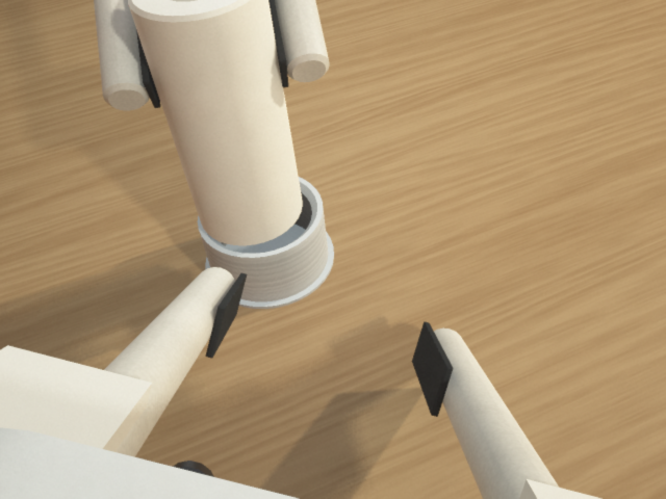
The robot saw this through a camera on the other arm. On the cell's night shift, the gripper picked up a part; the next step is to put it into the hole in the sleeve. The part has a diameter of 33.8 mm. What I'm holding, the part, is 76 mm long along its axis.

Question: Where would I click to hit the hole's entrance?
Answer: (260, 211)

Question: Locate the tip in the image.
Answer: (251, 208)

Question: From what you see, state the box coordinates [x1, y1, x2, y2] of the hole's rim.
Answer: [209, 178, 311, 248]

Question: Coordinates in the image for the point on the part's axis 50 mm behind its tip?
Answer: (218, 75)

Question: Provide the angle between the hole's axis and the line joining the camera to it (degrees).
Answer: 48°

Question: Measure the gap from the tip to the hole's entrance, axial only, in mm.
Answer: 2 mm

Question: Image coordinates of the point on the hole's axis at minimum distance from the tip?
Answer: (259, 207)

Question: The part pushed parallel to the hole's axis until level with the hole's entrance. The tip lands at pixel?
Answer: (252, 212)

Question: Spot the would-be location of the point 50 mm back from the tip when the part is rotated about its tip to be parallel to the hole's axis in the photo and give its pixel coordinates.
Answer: (221, 73)

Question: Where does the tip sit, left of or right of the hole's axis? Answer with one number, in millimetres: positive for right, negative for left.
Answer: -3

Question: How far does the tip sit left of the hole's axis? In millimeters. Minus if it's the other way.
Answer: 3

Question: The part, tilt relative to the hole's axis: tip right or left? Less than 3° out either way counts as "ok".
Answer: ok

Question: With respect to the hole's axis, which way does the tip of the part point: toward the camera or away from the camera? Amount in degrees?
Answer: Away, 1°

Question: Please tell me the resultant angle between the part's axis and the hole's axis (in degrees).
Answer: 1°
